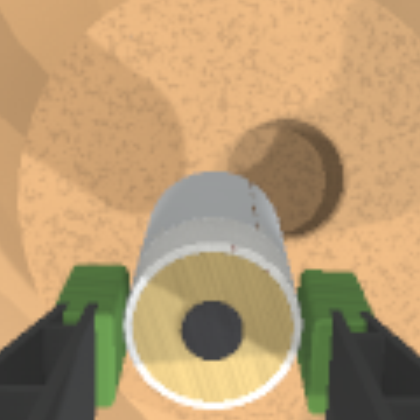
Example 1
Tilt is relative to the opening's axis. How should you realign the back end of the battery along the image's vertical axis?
Tilt it up
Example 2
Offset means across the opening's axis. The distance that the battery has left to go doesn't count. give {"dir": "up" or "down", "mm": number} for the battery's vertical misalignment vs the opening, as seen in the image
{"dir": "down", "mm": 12.3}
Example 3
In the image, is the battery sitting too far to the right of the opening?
No
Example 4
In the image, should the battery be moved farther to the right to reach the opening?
Yes
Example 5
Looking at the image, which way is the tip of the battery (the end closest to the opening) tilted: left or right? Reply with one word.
right
